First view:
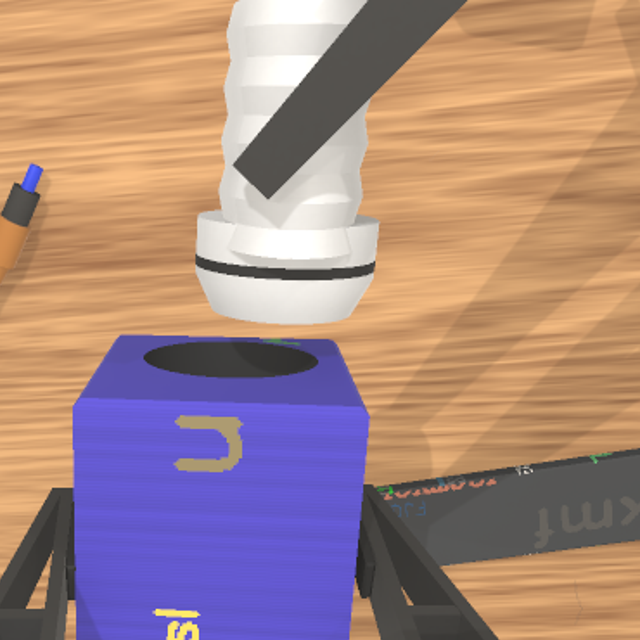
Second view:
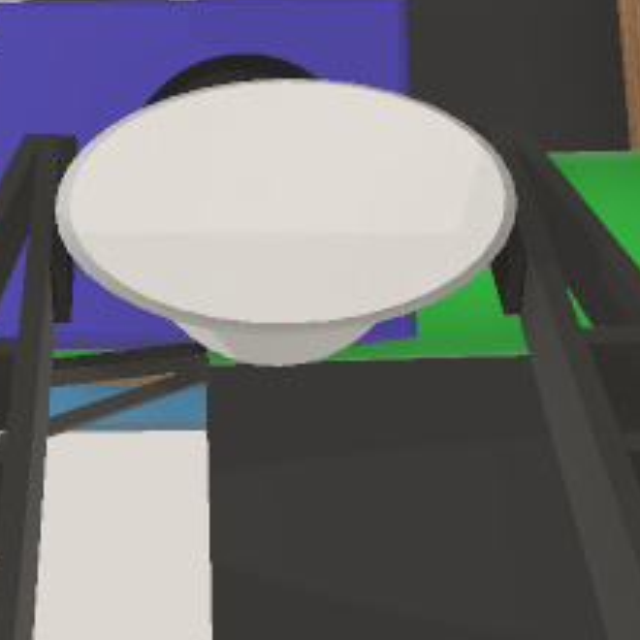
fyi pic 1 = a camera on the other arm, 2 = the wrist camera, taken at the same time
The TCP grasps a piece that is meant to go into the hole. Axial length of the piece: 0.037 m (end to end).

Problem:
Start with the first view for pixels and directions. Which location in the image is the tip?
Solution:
(280, 310)

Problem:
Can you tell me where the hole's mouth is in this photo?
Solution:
(230, 358)

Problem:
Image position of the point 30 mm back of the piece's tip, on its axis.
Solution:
(299, 65)

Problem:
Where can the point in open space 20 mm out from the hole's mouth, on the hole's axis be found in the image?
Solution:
(236, 204)

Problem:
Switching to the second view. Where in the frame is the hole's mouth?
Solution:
(245, 174)

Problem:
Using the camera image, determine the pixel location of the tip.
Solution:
(270, 235)

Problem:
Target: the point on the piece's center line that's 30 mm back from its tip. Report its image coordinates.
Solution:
(282, 209)

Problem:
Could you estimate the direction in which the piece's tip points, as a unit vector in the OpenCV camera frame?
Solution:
[0.05, 0.13, 0.99]

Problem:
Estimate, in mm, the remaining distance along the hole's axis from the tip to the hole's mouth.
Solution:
6 mm

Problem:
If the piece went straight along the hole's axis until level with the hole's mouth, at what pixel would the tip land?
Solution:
(266, 241)

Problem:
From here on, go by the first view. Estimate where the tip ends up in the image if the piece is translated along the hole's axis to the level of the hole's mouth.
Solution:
(277, 356)

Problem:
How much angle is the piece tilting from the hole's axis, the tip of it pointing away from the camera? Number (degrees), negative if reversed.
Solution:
2

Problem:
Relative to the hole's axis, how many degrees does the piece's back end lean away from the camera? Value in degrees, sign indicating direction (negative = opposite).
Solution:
-2

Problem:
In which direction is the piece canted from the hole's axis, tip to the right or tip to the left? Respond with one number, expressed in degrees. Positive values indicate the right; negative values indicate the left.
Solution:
-1

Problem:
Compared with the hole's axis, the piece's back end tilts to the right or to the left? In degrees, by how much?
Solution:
Right, 1°

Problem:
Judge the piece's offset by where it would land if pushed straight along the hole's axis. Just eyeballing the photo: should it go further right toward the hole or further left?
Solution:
It should go further left.

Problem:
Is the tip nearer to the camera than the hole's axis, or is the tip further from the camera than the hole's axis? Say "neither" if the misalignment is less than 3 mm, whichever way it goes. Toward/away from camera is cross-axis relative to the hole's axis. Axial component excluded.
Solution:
neither

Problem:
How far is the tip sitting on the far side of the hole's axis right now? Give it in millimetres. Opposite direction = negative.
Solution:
2
